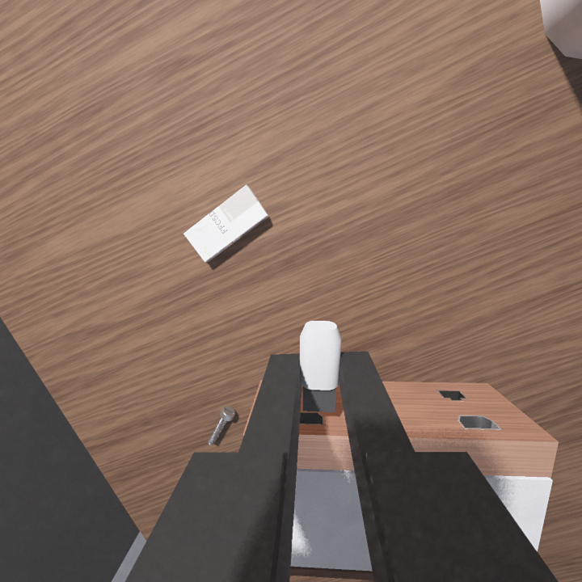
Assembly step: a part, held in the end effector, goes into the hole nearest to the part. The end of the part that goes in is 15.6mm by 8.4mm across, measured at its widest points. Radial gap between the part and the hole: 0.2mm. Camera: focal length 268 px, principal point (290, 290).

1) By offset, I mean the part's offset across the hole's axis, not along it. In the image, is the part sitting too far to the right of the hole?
Yes
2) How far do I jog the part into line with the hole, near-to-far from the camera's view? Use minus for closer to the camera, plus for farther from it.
+4 mm
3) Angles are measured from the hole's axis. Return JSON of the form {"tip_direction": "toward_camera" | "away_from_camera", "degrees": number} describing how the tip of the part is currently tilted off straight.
{"tip_direction": "away_from_camera", "degrees": 8}
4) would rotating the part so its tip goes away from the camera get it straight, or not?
no
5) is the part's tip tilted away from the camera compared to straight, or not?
yes
